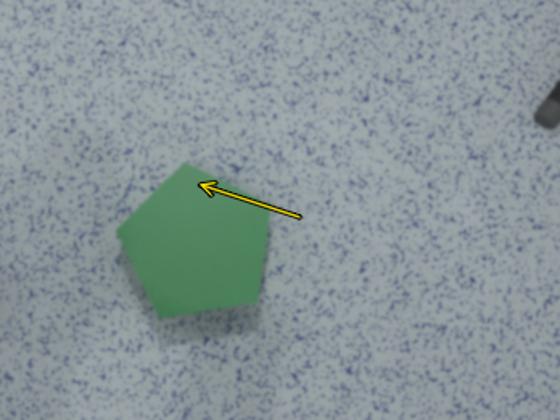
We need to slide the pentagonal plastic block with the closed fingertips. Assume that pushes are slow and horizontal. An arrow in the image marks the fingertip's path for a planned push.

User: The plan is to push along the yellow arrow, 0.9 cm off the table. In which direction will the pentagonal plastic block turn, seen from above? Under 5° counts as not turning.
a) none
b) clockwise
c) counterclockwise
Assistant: c
